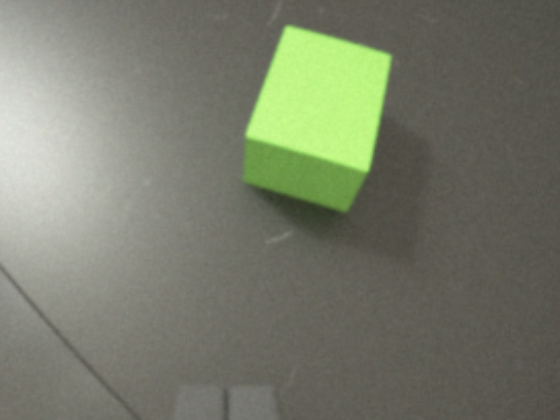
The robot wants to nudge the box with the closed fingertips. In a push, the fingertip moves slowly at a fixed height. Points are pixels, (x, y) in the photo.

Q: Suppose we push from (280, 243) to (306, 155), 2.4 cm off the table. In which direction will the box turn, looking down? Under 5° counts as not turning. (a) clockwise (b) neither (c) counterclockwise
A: b
